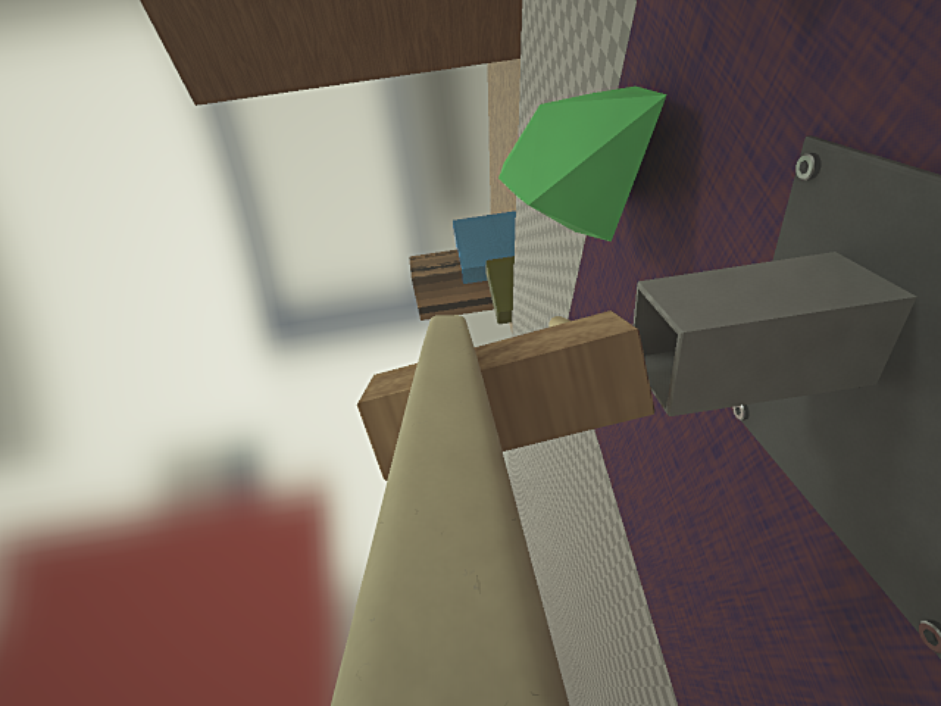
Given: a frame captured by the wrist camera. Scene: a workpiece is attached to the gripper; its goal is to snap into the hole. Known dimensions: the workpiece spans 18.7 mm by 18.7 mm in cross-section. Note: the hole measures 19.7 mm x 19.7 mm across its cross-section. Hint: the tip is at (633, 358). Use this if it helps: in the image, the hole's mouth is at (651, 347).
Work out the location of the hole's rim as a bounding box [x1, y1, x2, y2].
[631, 288, 677, 409]
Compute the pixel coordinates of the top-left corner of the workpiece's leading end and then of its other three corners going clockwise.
(613, 312), (639, 329), (655, 411), (628, 382)
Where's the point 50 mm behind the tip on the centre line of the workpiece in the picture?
(415, 415)
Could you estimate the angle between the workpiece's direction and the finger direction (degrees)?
87.5°
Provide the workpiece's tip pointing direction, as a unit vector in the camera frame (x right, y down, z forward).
[0.96, -0.26, -0.09]
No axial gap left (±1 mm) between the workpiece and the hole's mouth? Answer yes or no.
no
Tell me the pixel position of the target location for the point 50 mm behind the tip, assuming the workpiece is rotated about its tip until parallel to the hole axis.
(407, 393)
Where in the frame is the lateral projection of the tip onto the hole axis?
(627, 351)
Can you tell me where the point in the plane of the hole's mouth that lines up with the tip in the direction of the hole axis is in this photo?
(657, 354)
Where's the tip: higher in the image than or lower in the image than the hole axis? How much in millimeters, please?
lower, 1.8 mm
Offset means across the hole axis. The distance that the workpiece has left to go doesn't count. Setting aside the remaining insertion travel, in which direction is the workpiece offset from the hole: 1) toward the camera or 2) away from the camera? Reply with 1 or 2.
1
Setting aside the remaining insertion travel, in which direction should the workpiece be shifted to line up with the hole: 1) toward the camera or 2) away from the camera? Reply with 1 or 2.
2
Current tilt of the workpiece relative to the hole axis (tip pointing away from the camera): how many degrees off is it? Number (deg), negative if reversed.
-6.6
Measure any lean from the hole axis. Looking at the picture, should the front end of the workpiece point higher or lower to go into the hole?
lower
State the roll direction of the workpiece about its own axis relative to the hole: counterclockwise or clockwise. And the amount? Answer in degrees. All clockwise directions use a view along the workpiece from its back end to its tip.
counterclockwise, 19.7°
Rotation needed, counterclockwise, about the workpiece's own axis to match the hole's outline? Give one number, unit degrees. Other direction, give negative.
-19.7
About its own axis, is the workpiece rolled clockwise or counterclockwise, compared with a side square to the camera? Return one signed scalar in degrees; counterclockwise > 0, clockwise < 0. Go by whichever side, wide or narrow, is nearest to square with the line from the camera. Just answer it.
-20.8
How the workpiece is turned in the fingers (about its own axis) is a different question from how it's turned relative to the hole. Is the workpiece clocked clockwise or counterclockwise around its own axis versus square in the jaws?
counterclockwise
